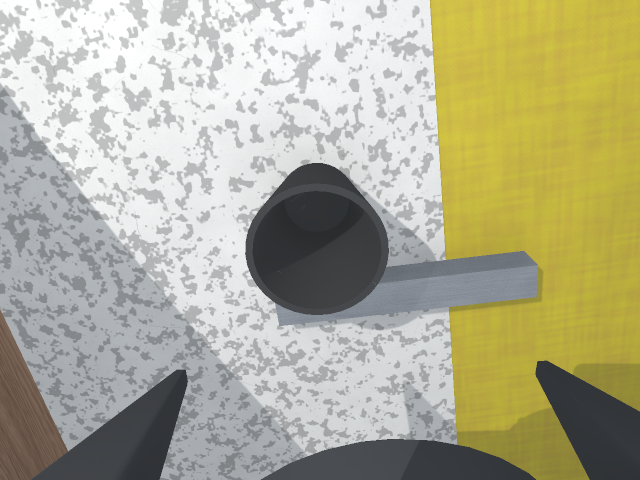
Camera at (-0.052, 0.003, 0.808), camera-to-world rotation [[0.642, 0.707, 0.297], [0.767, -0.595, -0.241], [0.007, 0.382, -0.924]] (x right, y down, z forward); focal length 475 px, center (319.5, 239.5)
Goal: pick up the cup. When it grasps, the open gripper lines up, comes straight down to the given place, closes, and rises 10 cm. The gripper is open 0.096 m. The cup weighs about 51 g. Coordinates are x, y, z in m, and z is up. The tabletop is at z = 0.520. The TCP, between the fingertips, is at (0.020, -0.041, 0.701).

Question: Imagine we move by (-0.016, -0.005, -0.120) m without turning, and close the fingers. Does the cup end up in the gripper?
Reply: Yes.

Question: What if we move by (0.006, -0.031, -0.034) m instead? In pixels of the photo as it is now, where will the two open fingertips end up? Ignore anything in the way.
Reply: (162, 370) and (428, 364)

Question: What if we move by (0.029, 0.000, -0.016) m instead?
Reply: (262, 398) and (558, 391)

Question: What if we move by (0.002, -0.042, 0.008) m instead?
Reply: (79, 476) and (421, 468)
